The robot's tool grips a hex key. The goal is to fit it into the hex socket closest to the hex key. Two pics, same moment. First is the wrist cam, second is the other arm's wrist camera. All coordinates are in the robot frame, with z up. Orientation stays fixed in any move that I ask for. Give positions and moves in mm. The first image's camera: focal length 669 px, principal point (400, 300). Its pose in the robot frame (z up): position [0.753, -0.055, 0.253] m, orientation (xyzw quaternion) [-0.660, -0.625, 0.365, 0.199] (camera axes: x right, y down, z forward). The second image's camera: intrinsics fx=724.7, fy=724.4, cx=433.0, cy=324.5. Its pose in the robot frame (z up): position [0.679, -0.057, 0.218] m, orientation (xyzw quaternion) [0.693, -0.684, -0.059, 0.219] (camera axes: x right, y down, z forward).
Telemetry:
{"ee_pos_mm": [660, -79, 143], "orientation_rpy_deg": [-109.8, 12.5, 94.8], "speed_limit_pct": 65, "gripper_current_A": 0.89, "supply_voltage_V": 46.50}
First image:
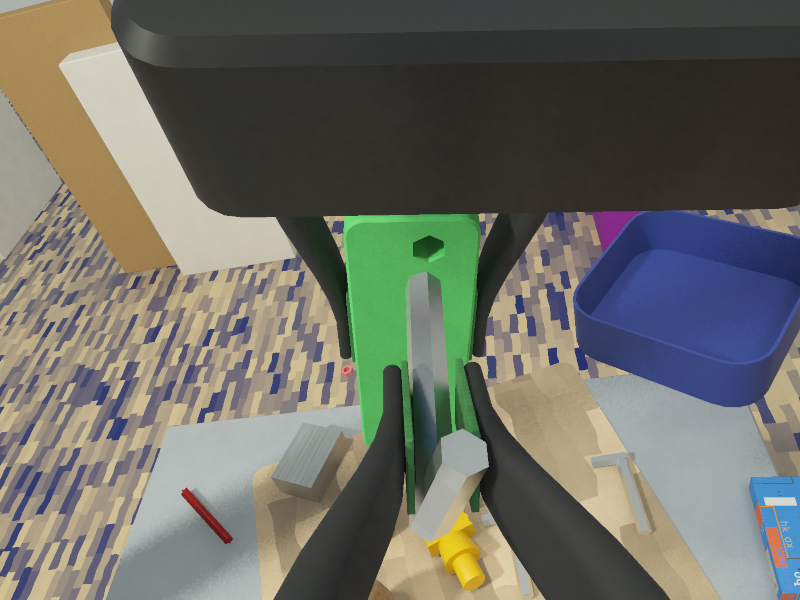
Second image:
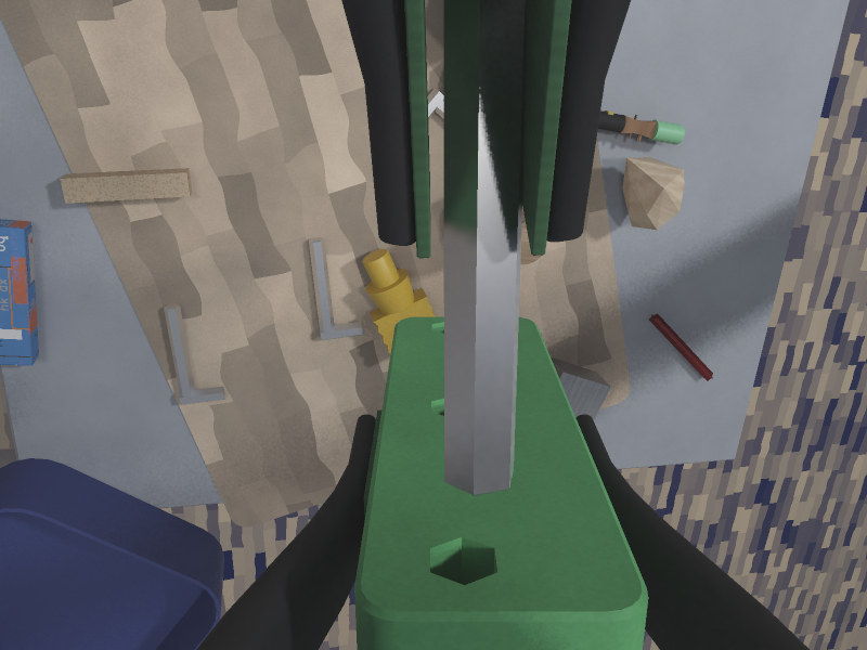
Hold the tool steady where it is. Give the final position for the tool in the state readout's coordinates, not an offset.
[660, -79, 143]

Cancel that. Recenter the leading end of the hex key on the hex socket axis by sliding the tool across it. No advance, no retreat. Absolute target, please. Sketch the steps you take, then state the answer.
Now at [660, -79, 143]
Move by [0, 2, 1]
x: 660 + 0 = 660
y: -79 + 2 = -77
z: 143 + 1 = 144
=> [660, -77, 144]
